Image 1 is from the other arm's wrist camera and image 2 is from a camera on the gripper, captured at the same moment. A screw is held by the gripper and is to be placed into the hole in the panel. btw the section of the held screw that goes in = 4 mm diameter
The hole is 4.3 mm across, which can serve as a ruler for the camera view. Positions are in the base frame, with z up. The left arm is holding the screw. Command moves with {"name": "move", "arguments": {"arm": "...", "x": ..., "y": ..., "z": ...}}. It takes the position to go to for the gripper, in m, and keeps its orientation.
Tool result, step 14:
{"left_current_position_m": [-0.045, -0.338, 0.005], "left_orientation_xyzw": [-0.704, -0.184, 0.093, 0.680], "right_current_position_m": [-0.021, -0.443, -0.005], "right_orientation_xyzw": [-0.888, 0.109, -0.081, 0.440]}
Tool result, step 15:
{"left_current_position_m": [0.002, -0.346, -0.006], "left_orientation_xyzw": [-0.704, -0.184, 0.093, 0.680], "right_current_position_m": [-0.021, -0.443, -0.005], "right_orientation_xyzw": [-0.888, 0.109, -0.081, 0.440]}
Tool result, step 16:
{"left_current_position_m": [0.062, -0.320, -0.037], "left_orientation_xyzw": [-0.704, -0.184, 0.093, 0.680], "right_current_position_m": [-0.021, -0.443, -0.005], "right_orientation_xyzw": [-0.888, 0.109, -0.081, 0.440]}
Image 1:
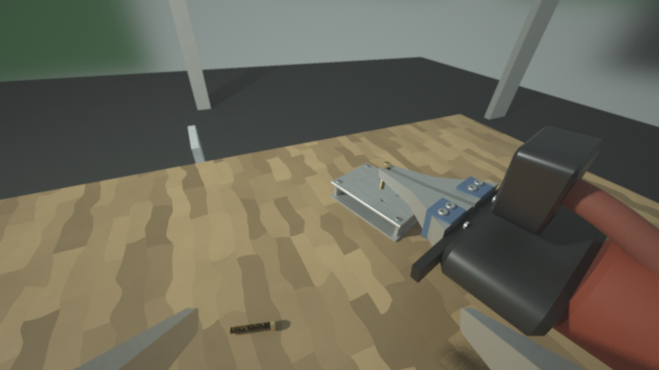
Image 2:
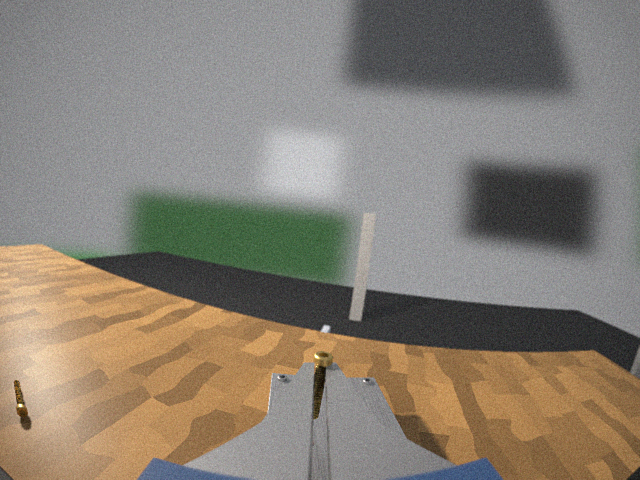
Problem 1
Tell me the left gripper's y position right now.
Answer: -0.320
